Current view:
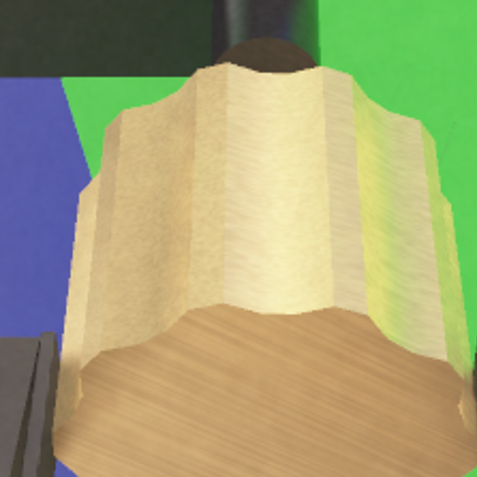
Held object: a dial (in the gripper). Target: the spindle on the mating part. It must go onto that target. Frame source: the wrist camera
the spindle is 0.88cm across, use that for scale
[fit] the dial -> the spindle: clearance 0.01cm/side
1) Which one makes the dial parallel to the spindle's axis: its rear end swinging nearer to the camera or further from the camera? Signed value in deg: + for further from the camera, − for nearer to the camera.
0
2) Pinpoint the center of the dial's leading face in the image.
(265, 209)
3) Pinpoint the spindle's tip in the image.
(265, 83)
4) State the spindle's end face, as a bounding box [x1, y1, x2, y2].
[209, 37, 321, 127]
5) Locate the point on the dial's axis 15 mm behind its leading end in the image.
(266, 364)
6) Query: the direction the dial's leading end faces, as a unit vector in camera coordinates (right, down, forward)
[-0.01, -0.71, 0.70]
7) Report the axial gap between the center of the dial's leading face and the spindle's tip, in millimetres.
14.7
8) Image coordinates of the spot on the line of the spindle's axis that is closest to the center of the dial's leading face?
(265, 209)
